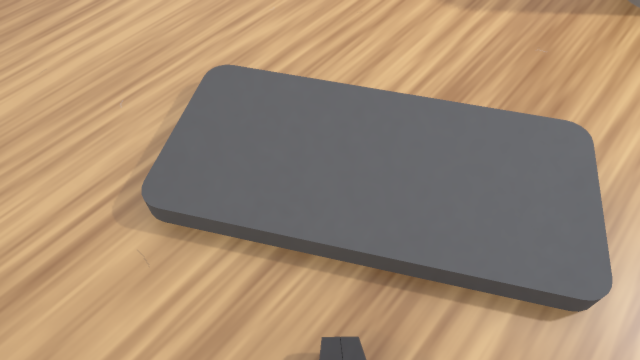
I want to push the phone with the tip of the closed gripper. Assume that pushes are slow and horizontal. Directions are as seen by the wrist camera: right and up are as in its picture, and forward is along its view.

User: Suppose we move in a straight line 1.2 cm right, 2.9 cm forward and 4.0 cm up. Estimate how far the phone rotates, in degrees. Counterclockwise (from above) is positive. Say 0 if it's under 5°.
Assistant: 0
